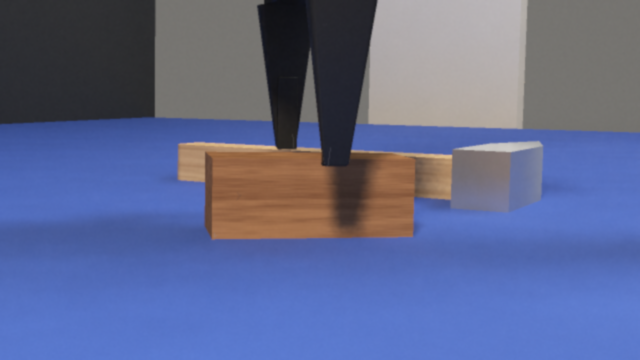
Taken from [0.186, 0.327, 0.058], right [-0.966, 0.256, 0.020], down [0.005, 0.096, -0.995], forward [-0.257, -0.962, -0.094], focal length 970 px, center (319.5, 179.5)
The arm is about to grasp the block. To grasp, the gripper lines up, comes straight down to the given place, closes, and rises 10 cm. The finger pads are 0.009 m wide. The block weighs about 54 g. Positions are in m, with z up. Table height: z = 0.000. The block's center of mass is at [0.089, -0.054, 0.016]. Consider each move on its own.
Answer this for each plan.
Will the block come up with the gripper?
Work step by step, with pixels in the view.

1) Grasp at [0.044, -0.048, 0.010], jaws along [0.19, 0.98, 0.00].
Open fingertips: [399, 194] and [435, 221]
Their height above the table: 0.010 m
Way in: clear.
The fingers overlap it by 0.021 m from their tips.
They only catch its edge, so the first finger pushes it aside.
Answer: No.

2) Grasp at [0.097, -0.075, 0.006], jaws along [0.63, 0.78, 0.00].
Open fingertips: [223, 222] and [318, 199]
Their height above the table: 0.006 m
Way in: a finger hits the block at [230, 159].
Answer: No.

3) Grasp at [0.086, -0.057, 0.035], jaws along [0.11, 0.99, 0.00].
Open fingertips: [300, 139] and [332, 152]
Their height above the table: 0.035 m
Way in: clear.
Between the pads: nothing. They close 0.004 m short of it.
Answer: No.

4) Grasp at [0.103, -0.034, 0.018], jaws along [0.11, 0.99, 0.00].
Open fingertips: [273, 181] and [301, 207]
Their height above the table: 0.018 m
Way in: clear.
The fingers overlap it by 0.013 m from their tips.
Width at the pads: 0.037 m
Once gripped, the pads press on it about 10° from head-on.
Weight: about 54 g
Center of mass: [306, 193], 0.011 m horizontally from the middle of where it's gripped
The pads can hold that.
Answer: Yes.

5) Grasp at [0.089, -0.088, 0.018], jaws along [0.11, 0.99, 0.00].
Open fingertips: [278, 170] and [302, 189]
Their height above the table: 0.018 m
Way in: a finger hits the block at [314, 158].
Answer: No.
